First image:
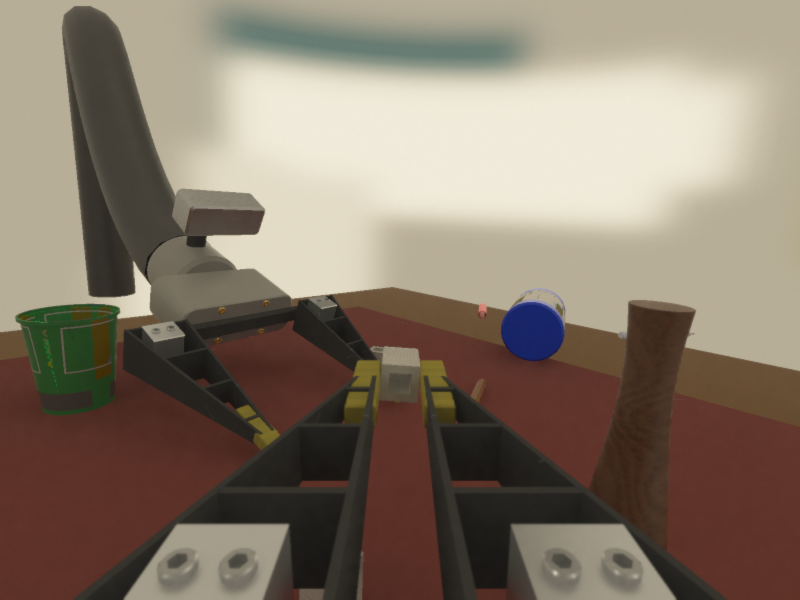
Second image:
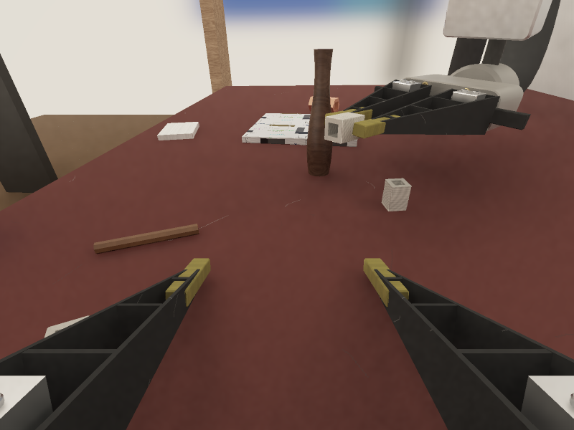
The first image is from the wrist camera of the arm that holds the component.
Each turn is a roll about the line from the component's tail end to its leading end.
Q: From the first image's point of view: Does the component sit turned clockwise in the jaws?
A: Yes
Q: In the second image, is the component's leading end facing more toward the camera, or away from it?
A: Toward
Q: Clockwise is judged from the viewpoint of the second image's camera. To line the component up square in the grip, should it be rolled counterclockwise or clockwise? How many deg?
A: Clockwise, 4°
